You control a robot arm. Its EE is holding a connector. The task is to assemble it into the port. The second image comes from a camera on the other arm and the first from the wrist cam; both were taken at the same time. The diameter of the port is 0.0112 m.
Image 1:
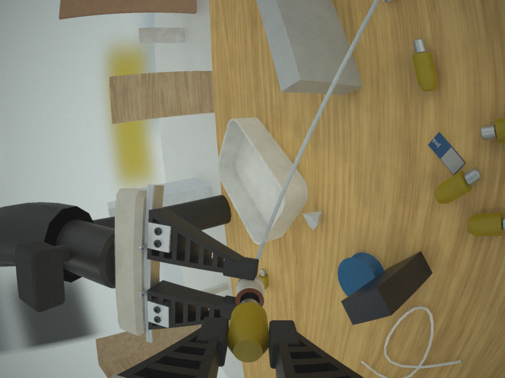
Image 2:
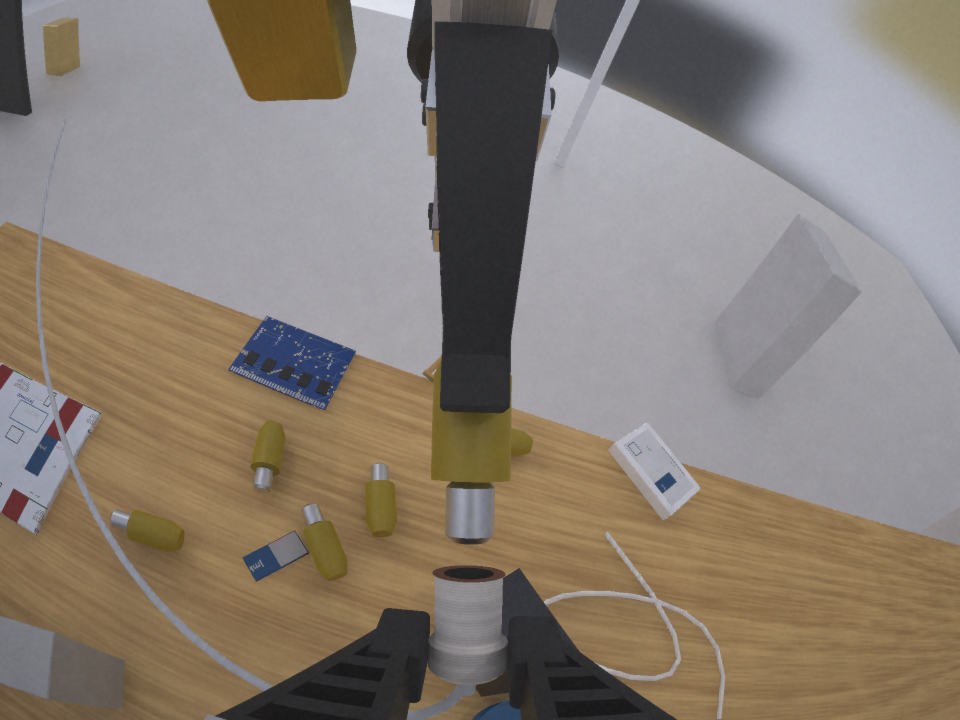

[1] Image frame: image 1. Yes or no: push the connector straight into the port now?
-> Yes. It's lined up and straight, so slide it straight in.
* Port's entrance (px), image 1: (249, 300)
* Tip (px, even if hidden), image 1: (249, 306)
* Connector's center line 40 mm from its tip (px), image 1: (248, 345)
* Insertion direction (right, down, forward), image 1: [0.00, 0.01, 1.00]
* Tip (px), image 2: (469, 541)
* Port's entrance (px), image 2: (468, 573)
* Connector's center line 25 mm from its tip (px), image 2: (471, 430)
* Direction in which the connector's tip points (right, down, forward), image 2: [-0.02, 0.98, -0.19]
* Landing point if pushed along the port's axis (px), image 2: (469, 573)
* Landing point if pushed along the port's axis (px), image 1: (249, 301)
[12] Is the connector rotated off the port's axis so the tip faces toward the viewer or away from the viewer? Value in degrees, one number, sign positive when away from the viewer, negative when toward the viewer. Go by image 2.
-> 0
